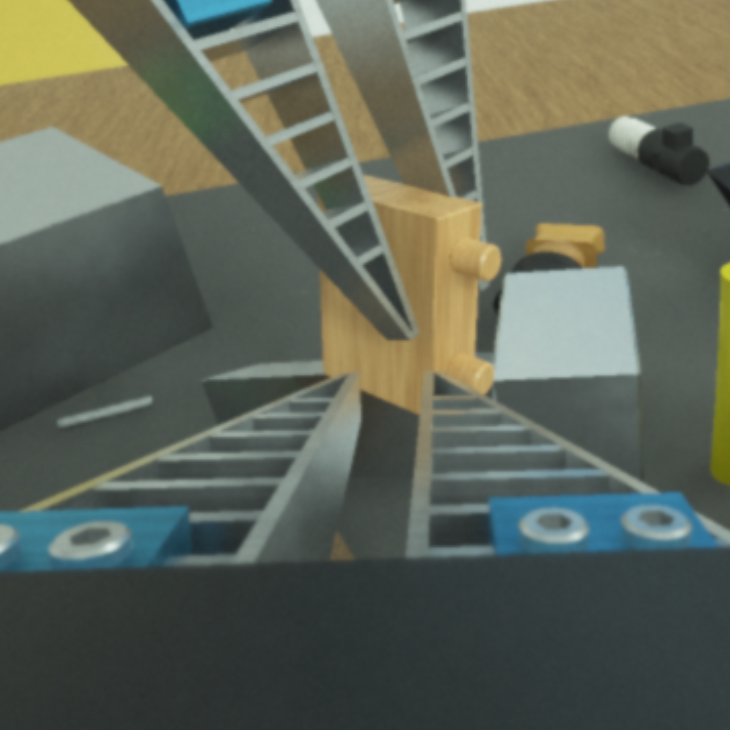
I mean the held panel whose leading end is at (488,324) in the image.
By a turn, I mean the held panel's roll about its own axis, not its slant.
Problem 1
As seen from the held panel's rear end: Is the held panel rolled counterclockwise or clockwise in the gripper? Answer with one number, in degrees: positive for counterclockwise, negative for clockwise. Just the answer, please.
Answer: 13

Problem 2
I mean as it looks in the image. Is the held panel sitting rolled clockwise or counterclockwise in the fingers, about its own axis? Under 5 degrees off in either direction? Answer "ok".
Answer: clockwise
